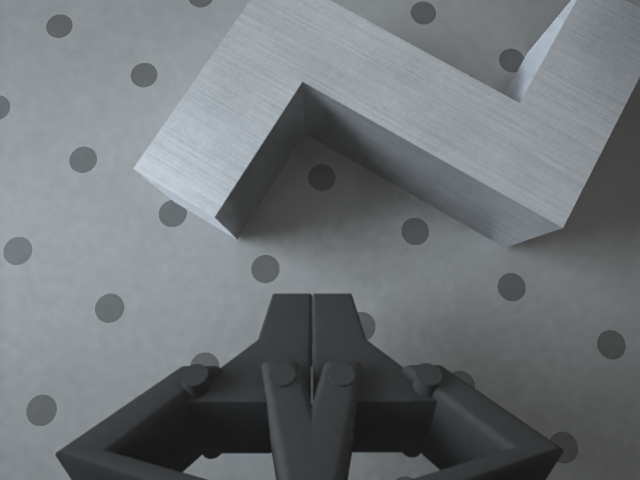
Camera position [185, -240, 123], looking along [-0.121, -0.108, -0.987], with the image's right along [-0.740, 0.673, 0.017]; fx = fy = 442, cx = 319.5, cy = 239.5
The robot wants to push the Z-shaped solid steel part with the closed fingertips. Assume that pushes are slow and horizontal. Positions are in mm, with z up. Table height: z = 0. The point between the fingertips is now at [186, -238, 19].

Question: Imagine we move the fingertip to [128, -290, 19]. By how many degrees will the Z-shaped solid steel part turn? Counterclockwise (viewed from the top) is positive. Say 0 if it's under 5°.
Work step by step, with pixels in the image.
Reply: The push goes from [312, 320] to [345, 16].
In the image, it goes mostly up.
The center of mass is at [398, 120]. Projected to the push's height, it's at [401, 112].
The push's line passes left of the center of mass.
Pushing up, left of the center of mass, turns it clockwise.
Answer: -27
